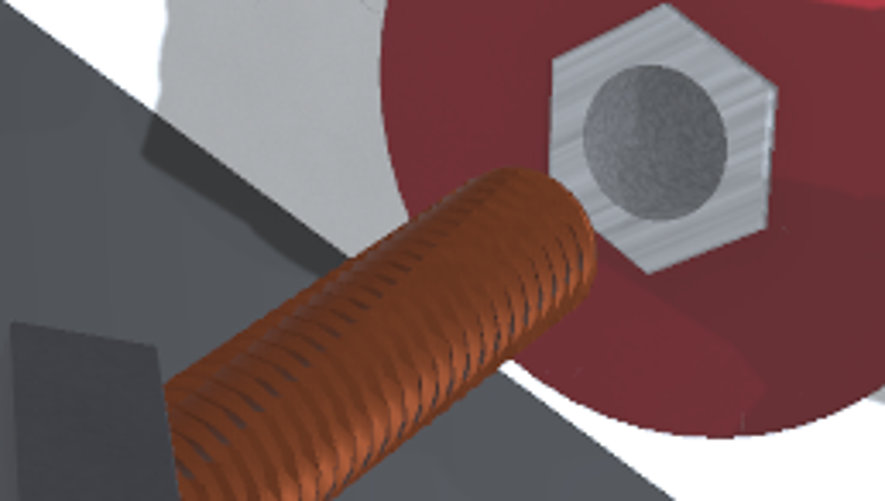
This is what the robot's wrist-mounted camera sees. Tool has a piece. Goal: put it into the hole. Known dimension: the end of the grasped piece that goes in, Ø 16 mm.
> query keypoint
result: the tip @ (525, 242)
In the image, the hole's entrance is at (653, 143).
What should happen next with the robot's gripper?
Swing the piece's back end 6 deg toward the top of the picture, pivoting on its tip. Move the piece 3.2 mm toward the top of the picture and 1.0 mm to the far side. Then guide it straight in.
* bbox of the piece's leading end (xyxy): [457, 169, 595, 313]
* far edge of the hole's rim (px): (591, 174)
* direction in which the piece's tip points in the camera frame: [0.63, -0.43, 0.64]
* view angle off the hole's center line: 33 deg
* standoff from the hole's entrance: 27.9 mm
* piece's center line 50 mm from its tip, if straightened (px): (185, 411)
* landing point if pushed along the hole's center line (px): (674, 167)
